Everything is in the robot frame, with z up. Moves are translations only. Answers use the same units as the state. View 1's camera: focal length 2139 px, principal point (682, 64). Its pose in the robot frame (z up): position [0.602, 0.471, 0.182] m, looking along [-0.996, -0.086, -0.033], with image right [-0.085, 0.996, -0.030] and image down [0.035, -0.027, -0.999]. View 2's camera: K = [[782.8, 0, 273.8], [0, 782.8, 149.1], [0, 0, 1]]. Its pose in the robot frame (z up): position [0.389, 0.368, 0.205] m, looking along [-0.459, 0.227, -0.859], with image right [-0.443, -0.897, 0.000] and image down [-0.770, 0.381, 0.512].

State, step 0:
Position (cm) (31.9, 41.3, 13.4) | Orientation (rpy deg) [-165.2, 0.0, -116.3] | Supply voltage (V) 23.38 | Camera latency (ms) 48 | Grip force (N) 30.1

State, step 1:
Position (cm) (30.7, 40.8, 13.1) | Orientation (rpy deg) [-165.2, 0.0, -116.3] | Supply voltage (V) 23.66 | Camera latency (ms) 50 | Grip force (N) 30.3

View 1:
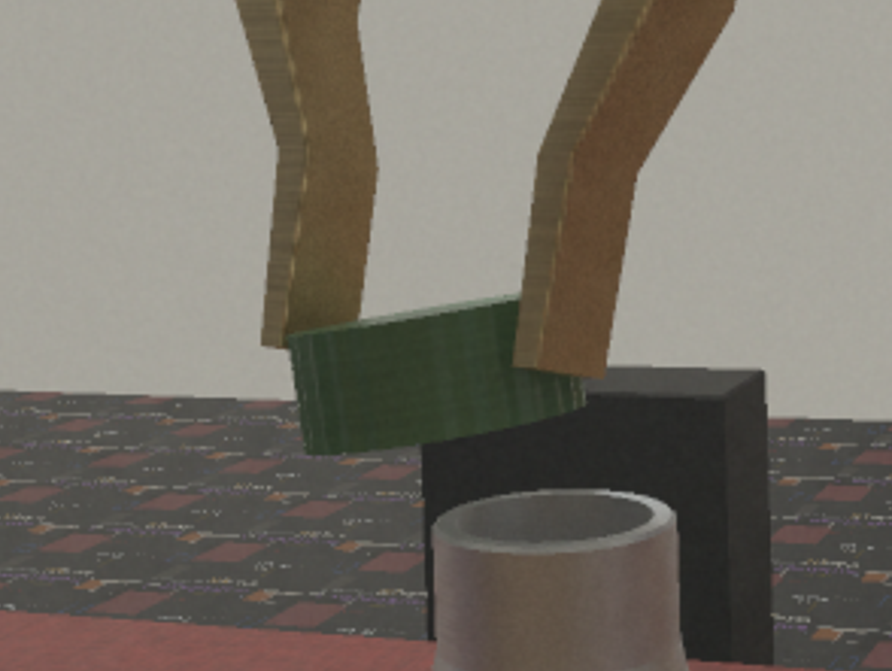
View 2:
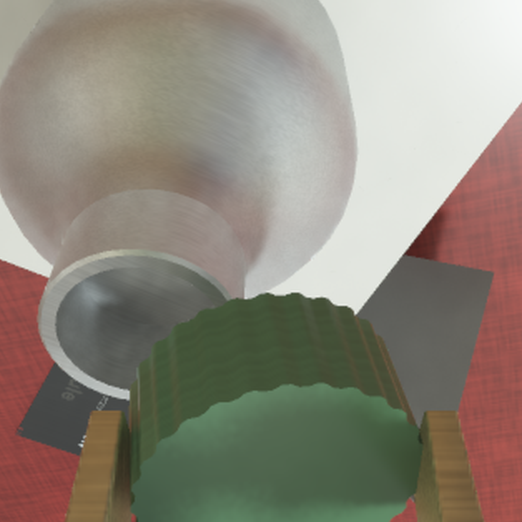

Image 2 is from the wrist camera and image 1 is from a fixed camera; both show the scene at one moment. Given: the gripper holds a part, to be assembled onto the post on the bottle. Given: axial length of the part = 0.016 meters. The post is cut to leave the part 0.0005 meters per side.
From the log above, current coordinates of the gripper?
(30.7, 40.8, 13.1)
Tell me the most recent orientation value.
[-165.2, 0.0, -116.3]
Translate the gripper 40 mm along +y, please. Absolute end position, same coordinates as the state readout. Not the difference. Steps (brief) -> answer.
Now at (30.7, 40.8, 13.1)
Move by (0.0, 4.0, 0.0)
x: 30.7 + 0.0 = 30.7
y: 40.8 + 4.0 = 44.8
z: 13.1 + 0.0 = 13.1
So: (30.7, 44.8, 13.1)
